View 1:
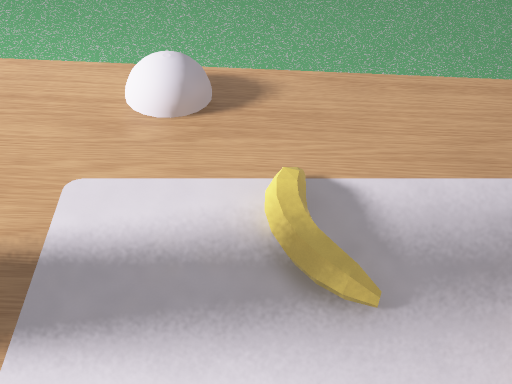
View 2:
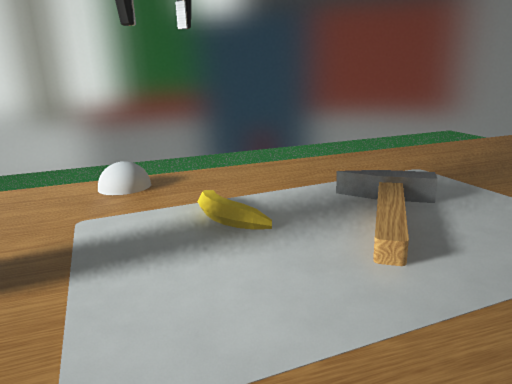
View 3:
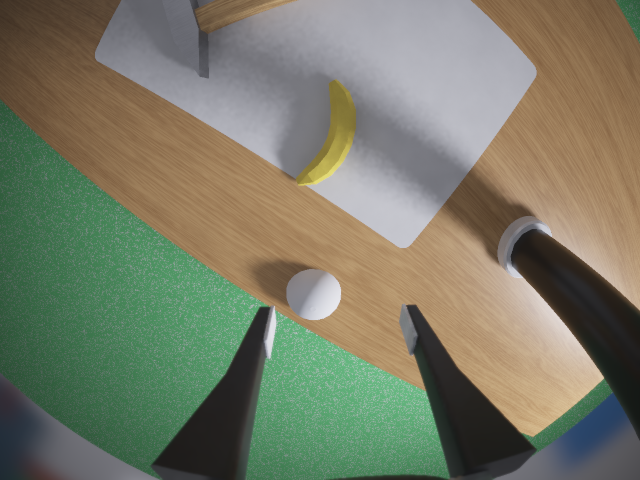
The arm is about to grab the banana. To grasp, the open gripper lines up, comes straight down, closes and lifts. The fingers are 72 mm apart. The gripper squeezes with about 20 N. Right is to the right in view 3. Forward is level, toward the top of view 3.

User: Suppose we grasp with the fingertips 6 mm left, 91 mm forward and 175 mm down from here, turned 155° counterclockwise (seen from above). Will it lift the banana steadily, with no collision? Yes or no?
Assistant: No
